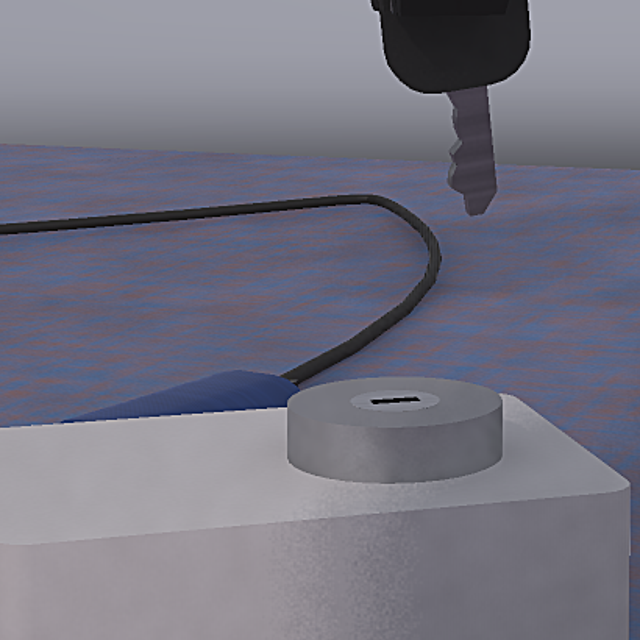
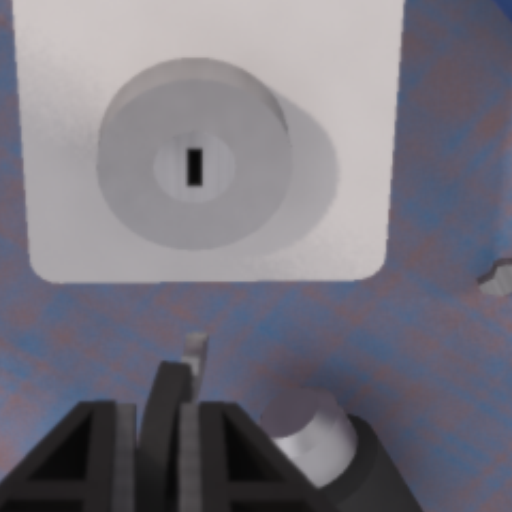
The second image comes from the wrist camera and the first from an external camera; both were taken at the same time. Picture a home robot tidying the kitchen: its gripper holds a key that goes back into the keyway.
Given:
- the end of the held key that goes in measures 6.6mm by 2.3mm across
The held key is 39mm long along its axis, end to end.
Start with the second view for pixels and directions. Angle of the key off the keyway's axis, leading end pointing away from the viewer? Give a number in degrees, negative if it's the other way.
9

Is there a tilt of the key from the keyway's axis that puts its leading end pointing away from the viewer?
Yes

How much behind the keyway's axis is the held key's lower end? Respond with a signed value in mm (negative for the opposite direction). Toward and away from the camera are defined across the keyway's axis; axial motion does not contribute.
11.8

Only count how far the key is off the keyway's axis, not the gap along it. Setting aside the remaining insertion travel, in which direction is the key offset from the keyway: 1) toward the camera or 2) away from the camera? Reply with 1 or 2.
2

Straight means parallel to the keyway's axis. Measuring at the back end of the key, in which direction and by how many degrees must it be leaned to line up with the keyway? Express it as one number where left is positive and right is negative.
-9°
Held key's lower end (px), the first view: (474, 212)
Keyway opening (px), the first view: (395, 400)
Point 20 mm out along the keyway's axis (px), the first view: (394, 260)
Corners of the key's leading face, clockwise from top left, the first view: (465, 211), (479, 208), (483, 213), (470, 216)
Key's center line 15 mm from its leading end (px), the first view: (464, 111)
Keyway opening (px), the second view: (194, 167)
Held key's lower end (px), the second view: (200, 338)
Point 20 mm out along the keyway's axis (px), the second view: (197, 240)
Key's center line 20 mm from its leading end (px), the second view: (176, 421)
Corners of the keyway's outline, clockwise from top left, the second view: (186, 148), (202, 148), (202, 186), (186, 186)
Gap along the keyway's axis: 26.3 mm
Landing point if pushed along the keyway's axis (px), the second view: (196, 232)
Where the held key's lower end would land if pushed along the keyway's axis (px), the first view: (474, 394)

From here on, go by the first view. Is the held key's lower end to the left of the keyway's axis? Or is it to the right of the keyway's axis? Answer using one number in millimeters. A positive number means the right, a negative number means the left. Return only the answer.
11.3

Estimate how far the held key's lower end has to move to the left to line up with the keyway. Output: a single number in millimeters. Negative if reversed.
11.3

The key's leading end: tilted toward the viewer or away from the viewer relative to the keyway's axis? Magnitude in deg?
12° away

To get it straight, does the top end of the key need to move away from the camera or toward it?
Away
